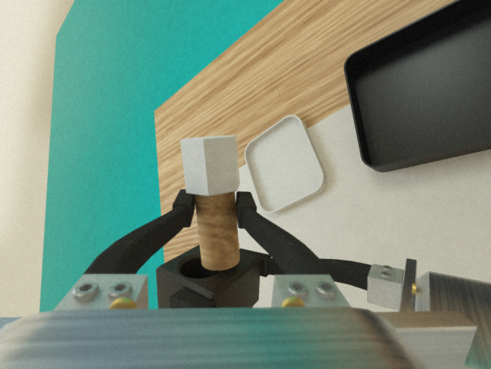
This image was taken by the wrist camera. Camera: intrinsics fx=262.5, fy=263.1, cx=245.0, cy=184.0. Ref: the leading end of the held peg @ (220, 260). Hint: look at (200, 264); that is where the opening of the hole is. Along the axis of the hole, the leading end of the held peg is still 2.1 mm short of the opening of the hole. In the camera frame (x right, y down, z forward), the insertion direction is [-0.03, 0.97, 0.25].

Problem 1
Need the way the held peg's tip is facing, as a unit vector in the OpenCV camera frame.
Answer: [0.06, 0.97, 0.21]
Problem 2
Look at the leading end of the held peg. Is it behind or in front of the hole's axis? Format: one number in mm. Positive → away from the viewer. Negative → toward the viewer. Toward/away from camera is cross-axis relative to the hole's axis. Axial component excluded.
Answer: 1
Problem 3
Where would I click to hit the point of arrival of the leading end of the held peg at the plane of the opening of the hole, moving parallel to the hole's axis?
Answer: (220, 263)
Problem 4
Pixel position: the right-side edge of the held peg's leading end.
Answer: (239, 258)
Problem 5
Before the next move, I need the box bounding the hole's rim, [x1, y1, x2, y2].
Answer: [180, 254, 220, 276]
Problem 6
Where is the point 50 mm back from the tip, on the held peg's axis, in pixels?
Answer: (213, 184)
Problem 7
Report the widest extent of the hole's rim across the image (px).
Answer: 40 px
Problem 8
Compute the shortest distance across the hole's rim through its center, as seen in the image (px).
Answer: 21 px
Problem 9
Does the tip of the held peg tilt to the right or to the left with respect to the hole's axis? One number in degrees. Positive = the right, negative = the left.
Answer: 5
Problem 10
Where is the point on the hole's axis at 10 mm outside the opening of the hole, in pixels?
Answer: (200, 250)
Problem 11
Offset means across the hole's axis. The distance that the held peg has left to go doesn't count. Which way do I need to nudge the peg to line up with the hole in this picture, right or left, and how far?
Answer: Left, 13 mm
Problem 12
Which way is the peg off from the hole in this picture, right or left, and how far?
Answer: Right, 13 mm
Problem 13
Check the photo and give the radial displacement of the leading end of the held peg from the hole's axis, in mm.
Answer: 13 mm
